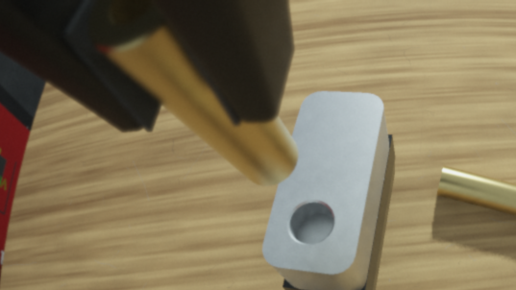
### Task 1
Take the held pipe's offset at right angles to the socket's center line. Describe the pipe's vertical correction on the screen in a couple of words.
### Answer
Move it up

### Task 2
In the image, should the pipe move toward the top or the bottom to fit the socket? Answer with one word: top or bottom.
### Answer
top

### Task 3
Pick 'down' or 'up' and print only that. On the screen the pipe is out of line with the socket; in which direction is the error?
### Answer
down

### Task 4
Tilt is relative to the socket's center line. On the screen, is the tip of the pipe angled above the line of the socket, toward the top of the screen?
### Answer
Yes

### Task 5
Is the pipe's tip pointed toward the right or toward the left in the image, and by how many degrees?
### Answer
Toward the left, 2°
